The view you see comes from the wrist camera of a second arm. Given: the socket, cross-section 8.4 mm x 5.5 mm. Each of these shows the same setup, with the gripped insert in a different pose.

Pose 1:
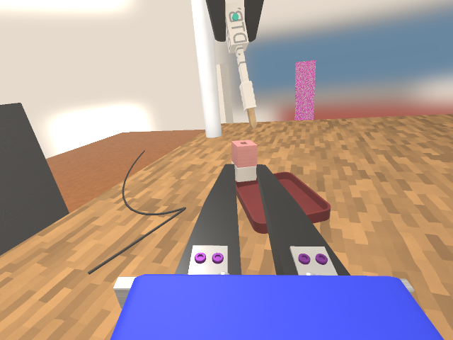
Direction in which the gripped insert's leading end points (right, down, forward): [0.20, 0.98, 0.09]

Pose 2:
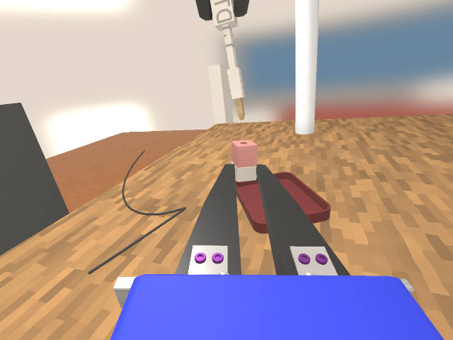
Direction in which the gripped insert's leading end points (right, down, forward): [0.18, 0.94, 0.28]

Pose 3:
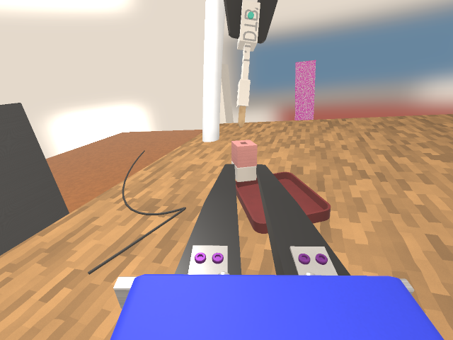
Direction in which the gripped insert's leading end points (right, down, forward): [-0.07, 1.00, 0.05]

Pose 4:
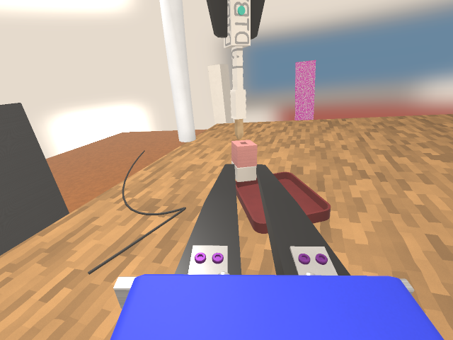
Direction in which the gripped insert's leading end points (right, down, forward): [0.04, 0.93, 0.37]

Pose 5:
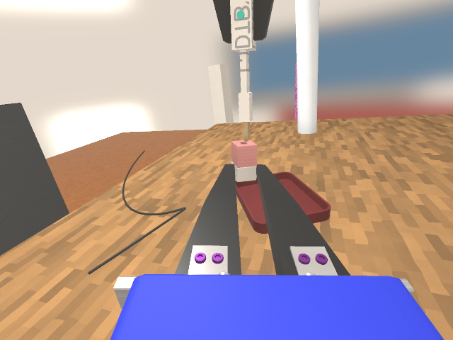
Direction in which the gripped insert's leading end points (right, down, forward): [0.05, 0.93, 0.37]

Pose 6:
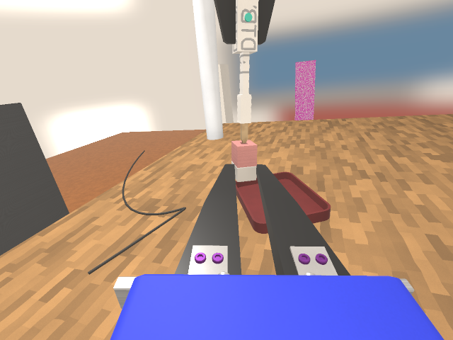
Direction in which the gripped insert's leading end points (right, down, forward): [0.02, 0.93, 0.36]
